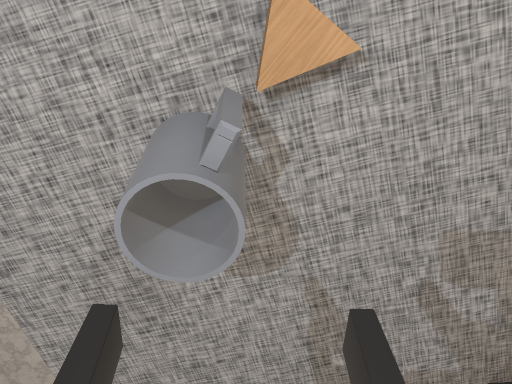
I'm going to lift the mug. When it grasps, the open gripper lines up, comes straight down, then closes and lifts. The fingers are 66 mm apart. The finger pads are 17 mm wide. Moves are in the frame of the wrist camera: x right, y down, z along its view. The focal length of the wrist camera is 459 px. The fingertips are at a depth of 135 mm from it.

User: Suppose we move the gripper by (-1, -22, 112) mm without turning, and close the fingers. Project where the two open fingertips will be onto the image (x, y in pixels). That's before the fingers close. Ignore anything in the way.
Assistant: (180, 224) and (303, 227)

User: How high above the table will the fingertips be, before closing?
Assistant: 98 mm

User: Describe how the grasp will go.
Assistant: The fingers miss it, and close on air.

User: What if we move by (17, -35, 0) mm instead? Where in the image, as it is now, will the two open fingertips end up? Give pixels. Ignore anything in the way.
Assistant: (177, 206) and (401, 212)

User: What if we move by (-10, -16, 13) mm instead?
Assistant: (101, 264) and (307, 269)

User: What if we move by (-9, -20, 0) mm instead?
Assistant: (88, 257) and (314, 262)

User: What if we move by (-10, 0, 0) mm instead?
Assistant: (86, 326) and (312, 330)

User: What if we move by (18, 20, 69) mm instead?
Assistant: (207, 326) and (355, 328)

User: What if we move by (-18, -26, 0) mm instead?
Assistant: (58, 238) and (284, 244)

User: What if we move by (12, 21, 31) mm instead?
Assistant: (179, 361) and (362, 363)

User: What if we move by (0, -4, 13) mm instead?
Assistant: (132, 300) and (337, 304)
